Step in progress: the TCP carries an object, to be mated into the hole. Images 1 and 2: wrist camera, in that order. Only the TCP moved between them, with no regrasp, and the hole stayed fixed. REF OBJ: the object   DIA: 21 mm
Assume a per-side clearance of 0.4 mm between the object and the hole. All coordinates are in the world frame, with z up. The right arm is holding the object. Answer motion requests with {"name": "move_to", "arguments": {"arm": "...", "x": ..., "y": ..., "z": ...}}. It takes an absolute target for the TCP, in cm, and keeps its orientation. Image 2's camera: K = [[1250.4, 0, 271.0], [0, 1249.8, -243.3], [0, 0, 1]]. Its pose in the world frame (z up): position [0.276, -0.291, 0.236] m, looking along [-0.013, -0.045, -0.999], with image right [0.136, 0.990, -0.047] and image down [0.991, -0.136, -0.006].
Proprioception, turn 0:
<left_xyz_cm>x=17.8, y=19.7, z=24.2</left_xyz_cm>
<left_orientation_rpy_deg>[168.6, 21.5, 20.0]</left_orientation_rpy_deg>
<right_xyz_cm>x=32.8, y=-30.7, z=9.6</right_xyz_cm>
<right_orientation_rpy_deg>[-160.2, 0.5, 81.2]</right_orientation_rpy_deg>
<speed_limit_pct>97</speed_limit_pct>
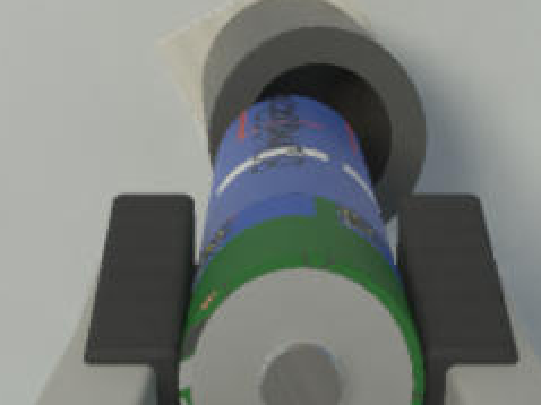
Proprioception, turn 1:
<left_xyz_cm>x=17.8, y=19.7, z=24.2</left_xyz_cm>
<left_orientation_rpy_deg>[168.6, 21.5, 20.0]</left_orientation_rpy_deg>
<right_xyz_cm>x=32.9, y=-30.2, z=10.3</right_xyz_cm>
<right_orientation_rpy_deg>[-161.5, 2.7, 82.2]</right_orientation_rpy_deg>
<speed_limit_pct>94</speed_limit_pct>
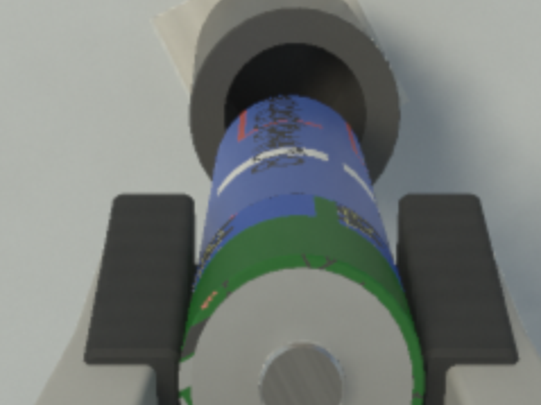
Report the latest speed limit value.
94%
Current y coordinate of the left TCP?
19.7 cm
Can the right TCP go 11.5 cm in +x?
{"name": "move_to", "arguments": {"arm": "right", "x": 44.4, "y": -30.2, "z": 10.3}}
